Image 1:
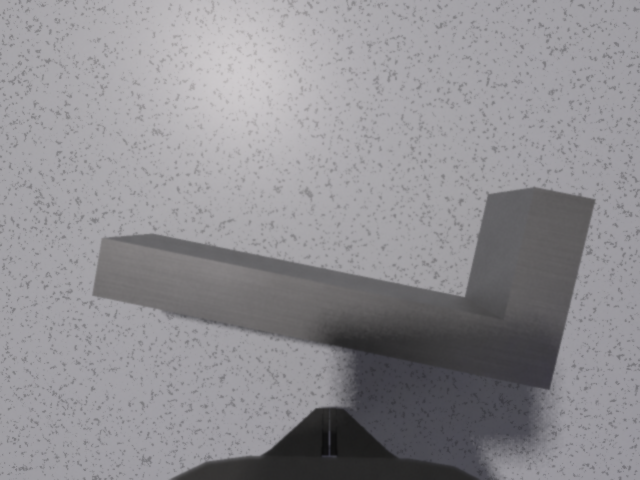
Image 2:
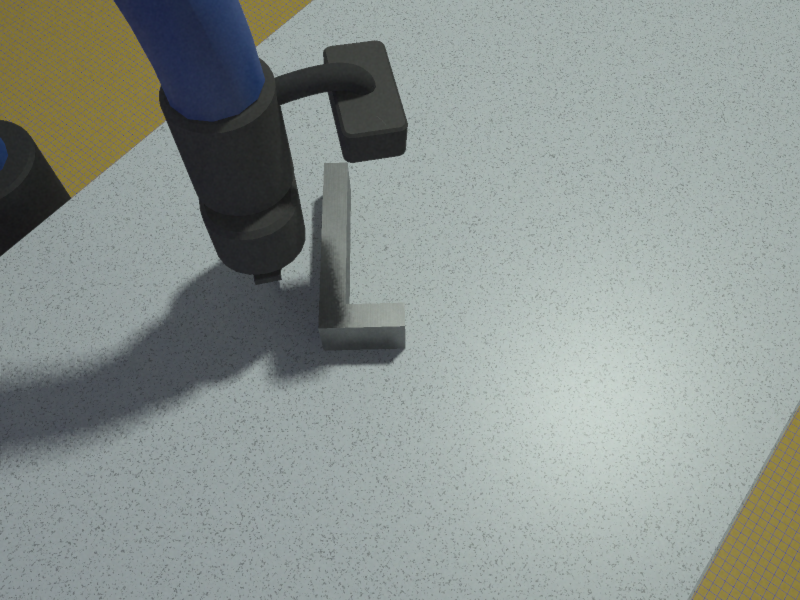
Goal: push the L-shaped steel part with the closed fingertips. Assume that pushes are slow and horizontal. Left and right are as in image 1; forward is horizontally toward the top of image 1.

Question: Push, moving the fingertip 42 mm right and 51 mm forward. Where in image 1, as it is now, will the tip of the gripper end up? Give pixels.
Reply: [445, 282]

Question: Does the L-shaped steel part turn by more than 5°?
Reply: Yes.
